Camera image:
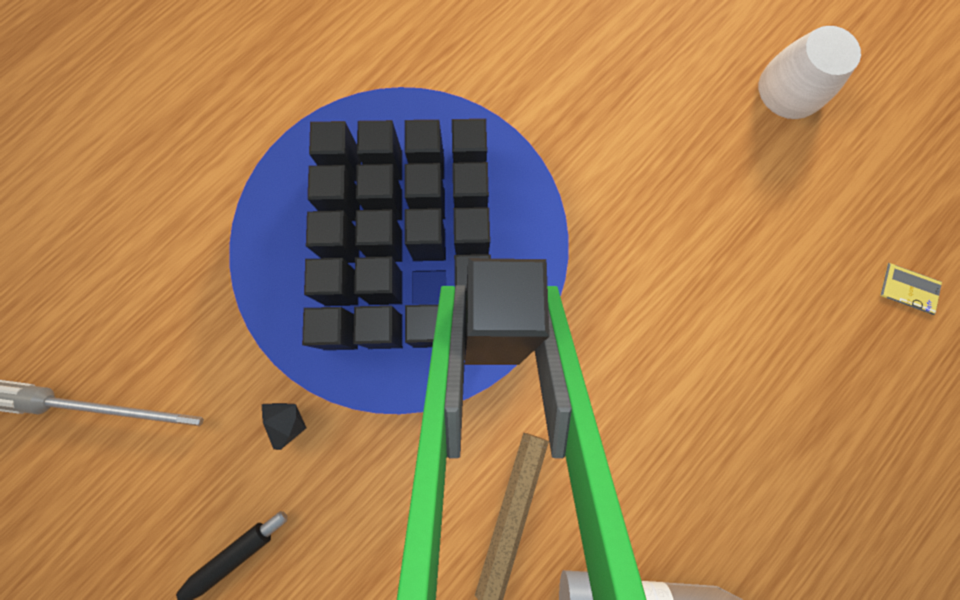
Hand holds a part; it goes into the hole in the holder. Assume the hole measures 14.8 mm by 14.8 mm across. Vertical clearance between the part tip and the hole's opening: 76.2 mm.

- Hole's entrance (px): [429, 286]
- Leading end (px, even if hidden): [491, 338]
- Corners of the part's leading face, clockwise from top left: [468, 315], [514, 316], [514, 361], [468, 361]
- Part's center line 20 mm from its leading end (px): [497, 323]
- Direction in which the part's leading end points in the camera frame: [-0.04, 0.25, 0.97]
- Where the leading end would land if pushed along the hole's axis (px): [484, 354]
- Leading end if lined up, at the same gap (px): [404, 232]

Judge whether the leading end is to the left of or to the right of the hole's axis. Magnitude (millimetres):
Right, 24 mm

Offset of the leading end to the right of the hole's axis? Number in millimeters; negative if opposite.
24

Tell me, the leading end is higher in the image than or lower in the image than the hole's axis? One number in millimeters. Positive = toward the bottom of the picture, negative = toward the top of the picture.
29

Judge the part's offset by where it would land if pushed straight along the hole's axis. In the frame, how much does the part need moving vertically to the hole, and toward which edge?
29 mm, toward the top edge

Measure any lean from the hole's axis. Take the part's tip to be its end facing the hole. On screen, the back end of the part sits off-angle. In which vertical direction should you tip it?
Down

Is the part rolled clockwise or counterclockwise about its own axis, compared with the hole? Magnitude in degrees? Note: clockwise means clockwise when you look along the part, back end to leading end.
Clockwise, 2°

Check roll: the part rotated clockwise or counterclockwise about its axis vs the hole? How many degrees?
Clockwise, 2°
